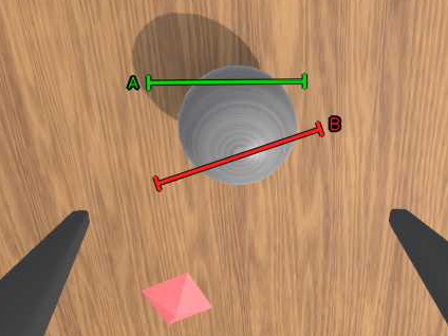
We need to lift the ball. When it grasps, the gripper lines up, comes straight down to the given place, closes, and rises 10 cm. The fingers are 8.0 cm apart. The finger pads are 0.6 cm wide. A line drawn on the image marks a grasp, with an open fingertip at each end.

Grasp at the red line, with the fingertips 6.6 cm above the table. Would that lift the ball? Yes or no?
No
